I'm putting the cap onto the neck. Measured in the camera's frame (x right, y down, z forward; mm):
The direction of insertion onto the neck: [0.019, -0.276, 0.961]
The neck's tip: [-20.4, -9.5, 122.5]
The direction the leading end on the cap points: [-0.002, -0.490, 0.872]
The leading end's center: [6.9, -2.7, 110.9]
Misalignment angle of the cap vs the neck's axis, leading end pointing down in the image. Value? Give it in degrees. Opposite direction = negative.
-13
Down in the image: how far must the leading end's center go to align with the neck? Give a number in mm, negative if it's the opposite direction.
-3.3
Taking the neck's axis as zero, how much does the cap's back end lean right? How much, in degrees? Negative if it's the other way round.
1
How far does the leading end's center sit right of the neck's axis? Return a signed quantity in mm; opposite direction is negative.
27.5
